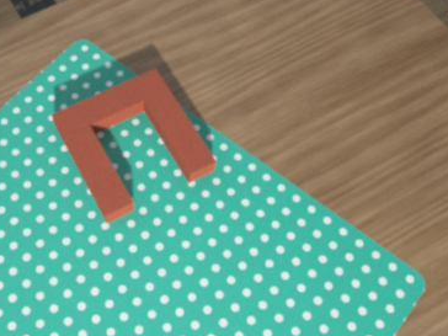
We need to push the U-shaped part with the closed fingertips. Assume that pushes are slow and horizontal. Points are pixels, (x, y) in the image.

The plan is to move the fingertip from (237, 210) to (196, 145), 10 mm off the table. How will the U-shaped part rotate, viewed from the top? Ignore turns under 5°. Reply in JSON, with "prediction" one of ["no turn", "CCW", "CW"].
{"prediction": "CCW"}

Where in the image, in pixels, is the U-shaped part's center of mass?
(128, 135)

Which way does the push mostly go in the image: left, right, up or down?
up
